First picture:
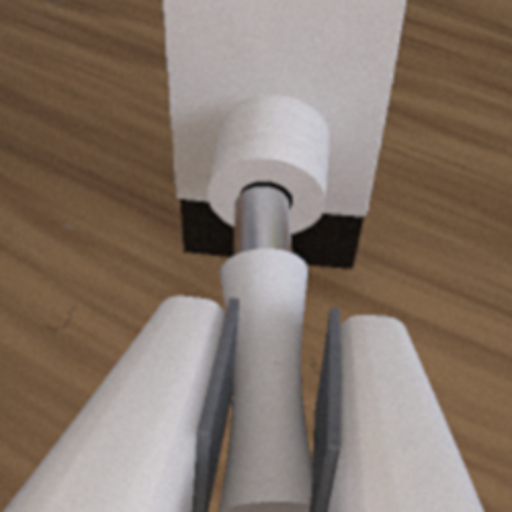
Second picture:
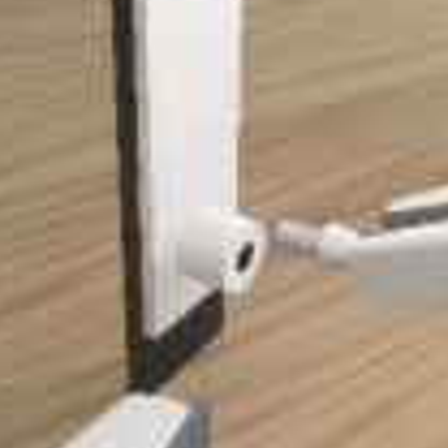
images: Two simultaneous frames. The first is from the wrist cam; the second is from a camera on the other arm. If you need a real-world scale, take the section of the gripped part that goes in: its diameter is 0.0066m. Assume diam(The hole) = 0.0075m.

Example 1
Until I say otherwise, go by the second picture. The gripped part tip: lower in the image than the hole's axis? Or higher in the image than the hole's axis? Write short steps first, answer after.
Tip at [280, 233], hole at [244, 257]
Gap along the axis ≈ 8.6 mm
Pushed straight in, it lands at [245, 221]
Its miss has a component of 34.7 px toward the top of the picture
Scale that way ≈ 4.67 px/mm
Offset = 34.7 / 4.67 = 7.4 mm
So: higher

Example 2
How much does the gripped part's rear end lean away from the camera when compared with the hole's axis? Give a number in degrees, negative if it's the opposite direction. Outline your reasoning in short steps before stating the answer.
If it were straight, the gripped part would be seen about 66° from end-on
It's seen about 73° from end-on
Its rear end leans 73 - 66 = 7° further from the camera, so its tip points nearer to the camera
So: 7

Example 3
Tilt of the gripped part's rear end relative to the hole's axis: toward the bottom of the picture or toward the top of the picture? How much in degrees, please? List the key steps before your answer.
Tip at [280, 233]
10 mm back along its center line: [325, 245]
If it were straight, that would be at [322, 247]
The difference has a component of 2.7 px toward the top of the picture
At about 4.85 px/mm, that's 2.7 / 4.85 = 0.6 mm
Its rear end leans asin(0.6 / 10) = 3° that way, so its tip points toward the bottom of the picture
So: up, 3°

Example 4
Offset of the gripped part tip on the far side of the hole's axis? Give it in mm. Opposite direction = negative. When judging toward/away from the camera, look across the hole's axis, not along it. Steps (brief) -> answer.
The second picture: tip at [280, 233], hole at [244, 257]
The first picture: tip at [261, 203], hole at [266, 199]
Let g be the gap along the axis, d the offset away from the second picture's camera, and s the offset downward in the second picture
s ≈ -7.4 mm
In the second picture it looks 5.2 mm out along the axis: 0.9 g + 0.44 d + 0.01 s = 5.2
In the first picture it looks -0.5 mm across the axis (right is positive): 0.83 d - 0.55 s = -0.5
Solving: g = 8.6 mm, d = -5.5 mm
So: -5.5

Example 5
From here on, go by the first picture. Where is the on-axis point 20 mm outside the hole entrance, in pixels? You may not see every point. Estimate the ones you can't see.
[248, 323]

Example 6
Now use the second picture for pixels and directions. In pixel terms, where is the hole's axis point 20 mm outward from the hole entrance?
[325, 286]

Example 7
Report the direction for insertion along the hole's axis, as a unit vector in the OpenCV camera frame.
[-0.90, -0.28, 0.33]

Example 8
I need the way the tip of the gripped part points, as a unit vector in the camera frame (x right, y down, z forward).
[-0.95, -0.25, 0.20]

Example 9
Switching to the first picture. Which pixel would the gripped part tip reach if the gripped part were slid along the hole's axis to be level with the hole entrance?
[268, 152]

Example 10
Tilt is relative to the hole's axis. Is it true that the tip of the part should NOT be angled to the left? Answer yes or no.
yes

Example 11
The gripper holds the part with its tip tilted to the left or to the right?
The tip is tilted to the left.
